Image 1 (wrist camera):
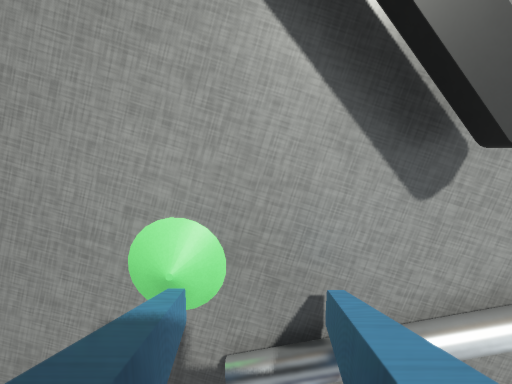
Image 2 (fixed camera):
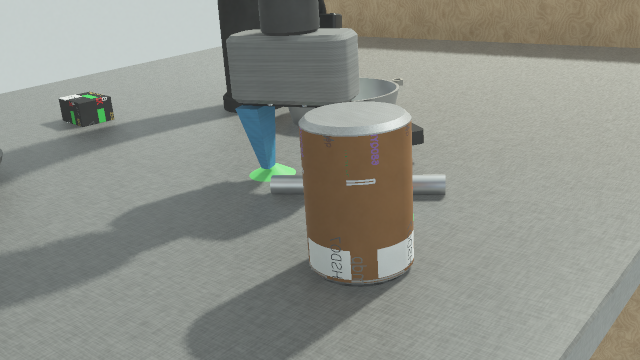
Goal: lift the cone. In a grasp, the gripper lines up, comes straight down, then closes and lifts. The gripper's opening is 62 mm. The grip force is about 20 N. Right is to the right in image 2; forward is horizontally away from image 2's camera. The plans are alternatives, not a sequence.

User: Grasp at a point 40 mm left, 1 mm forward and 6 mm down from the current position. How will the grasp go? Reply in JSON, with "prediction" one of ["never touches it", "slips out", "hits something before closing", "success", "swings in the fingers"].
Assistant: {"prediction": "never touches it"}

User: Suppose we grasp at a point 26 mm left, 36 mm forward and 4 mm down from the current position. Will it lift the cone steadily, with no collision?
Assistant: No

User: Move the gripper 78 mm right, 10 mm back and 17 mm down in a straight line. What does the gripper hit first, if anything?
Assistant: The table

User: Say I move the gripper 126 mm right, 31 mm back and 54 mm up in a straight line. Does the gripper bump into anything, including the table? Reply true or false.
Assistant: false

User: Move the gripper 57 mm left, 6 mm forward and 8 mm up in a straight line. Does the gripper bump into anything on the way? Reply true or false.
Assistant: false

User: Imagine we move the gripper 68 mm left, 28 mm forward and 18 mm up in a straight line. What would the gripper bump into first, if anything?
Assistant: Nothing
